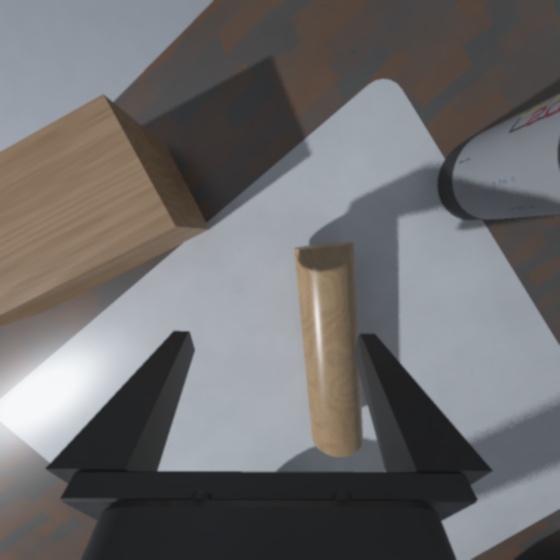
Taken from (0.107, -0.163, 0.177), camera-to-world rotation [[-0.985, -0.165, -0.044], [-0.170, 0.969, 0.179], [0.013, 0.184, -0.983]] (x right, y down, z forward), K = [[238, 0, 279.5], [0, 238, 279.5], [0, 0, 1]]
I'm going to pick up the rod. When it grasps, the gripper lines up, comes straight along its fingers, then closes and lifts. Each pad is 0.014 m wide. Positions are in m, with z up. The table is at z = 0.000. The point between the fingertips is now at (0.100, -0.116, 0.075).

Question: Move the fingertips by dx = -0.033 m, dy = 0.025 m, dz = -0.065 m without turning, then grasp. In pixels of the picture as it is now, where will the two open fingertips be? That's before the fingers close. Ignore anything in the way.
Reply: (263, 340) and (362, 341)

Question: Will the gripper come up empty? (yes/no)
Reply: no
